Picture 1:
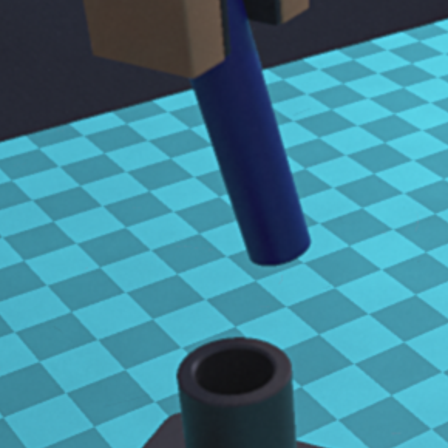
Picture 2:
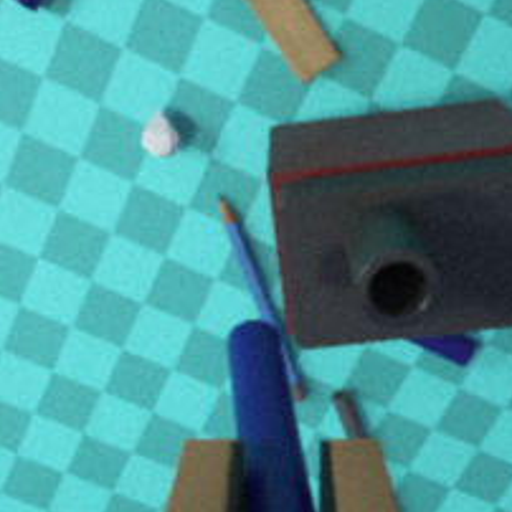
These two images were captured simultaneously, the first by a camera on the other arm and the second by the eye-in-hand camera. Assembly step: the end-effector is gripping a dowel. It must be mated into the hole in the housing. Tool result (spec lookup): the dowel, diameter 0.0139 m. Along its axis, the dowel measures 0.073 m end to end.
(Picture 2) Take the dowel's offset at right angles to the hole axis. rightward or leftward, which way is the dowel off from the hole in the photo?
leftward

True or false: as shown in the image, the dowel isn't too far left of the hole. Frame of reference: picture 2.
False

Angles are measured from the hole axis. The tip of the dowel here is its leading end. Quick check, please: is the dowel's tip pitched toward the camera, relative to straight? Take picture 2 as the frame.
Yes

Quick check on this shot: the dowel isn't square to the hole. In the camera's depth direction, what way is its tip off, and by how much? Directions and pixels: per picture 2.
Toward the camera, 10°

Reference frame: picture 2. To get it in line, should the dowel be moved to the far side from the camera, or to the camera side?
To the camera side, 8 mm.

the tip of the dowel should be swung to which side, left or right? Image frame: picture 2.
right

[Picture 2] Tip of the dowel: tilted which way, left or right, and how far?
6° to the left
